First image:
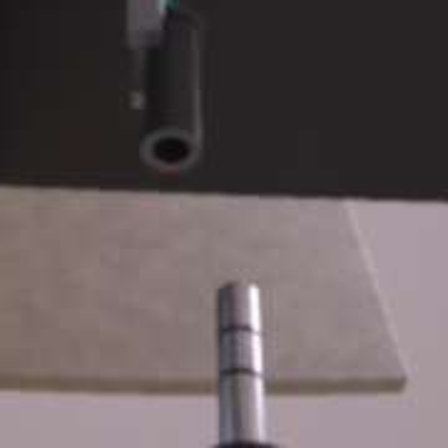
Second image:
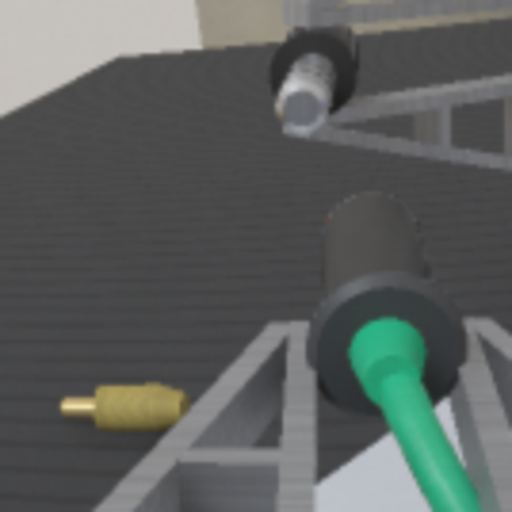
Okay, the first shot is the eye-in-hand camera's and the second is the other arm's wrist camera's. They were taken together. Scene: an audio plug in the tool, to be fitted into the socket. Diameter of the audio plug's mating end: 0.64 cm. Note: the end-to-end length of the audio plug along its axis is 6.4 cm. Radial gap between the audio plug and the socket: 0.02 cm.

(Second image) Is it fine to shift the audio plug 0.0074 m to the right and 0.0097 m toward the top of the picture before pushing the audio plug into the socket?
Not yet. That move goes the wrong way. Swing the audio plug's back end 2° to the left, pivoting on its tip. Move the audio plug 0.0074 m to the right and 0.0097 m toward the bottom of the picture. Then guide it straight in.
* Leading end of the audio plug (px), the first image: (236, 289)
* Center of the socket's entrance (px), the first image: (171, 150)
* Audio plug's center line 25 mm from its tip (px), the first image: (241, 430)
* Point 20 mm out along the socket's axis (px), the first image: (171, 243)
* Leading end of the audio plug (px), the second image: (301, 108)
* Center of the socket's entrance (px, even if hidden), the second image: (371, 240)
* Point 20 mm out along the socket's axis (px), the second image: (364, 194)
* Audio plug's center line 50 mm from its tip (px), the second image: (319, 58)
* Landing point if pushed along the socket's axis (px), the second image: (299, 148)
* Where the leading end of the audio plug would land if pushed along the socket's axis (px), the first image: (228, 178)
